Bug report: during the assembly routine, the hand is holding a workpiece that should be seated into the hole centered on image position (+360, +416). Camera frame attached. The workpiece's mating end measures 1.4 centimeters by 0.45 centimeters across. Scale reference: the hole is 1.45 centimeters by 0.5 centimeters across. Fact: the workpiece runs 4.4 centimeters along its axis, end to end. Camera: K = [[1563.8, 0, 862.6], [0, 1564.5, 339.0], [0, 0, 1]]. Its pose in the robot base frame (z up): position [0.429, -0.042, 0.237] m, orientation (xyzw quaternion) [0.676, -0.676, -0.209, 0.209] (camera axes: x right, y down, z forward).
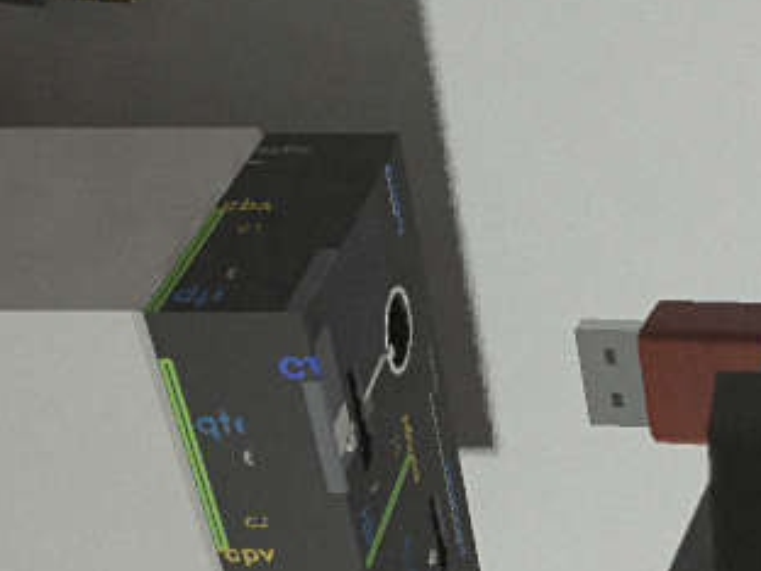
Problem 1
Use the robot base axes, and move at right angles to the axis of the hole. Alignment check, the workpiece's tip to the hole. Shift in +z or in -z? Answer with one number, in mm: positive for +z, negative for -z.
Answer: 6.1
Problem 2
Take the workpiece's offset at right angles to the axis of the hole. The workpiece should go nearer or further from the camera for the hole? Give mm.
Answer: Nearer, 3.1 mm.
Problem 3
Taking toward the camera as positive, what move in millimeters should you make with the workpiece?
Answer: 3.1 mm
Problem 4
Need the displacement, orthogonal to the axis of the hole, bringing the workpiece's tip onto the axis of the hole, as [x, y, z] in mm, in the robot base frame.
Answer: [-3.0, 0.0, 6.1]
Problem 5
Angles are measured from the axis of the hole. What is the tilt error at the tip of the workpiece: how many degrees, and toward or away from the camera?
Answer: 11° away from the camera
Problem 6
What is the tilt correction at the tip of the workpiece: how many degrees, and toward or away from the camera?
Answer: 11° toward the camera
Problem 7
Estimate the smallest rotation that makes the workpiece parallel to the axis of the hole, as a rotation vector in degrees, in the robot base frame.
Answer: [10, 0, -5]
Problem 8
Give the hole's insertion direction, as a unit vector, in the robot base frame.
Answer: [0.00, 1.00, 0.00]
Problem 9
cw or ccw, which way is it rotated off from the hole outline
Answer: cw
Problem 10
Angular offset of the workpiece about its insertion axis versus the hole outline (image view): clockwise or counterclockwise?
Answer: clockwise
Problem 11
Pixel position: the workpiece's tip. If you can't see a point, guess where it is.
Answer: (587, 368)
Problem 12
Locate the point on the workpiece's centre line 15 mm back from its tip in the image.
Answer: (700, 372)
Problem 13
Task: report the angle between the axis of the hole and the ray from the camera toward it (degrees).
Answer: 72°
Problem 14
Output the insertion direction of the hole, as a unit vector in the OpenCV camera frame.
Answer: [-1.00, 0.00, 0.00]
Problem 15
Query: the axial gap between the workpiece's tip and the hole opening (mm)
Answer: 27.8 mm
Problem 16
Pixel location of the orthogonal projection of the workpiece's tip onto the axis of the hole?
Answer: (582, 416)
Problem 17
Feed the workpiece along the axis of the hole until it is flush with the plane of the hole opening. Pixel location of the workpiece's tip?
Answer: (368, 368)
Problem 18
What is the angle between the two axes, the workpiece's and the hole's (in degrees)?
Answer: 11°
